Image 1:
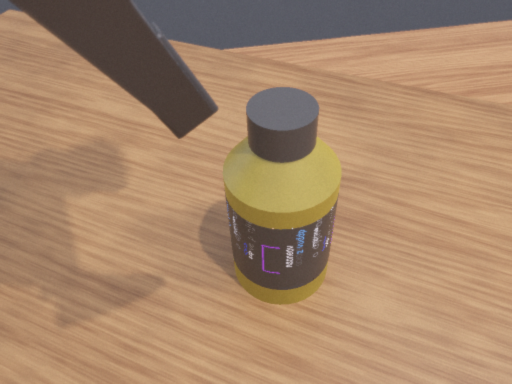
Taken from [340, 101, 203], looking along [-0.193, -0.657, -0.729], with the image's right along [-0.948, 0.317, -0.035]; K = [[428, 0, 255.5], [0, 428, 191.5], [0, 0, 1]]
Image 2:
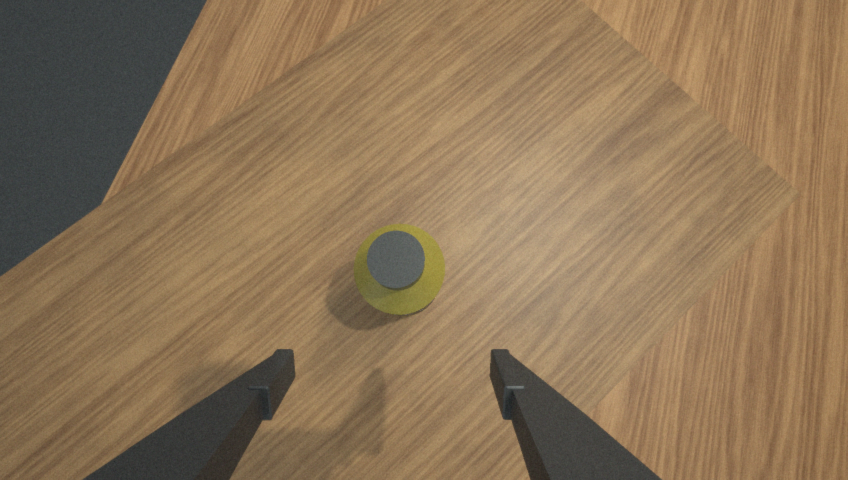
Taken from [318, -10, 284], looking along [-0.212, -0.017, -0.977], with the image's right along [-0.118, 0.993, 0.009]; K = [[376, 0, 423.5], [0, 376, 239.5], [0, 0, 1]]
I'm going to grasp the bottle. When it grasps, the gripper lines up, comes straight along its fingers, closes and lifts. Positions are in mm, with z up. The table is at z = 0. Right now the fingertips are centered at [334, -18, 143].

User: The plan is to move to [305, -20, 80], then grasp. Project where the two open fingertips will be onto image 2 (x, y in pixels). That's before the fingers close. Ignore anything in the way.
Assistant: [340, 294] and [470, 294]

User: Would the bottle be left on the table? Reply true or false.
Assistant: true
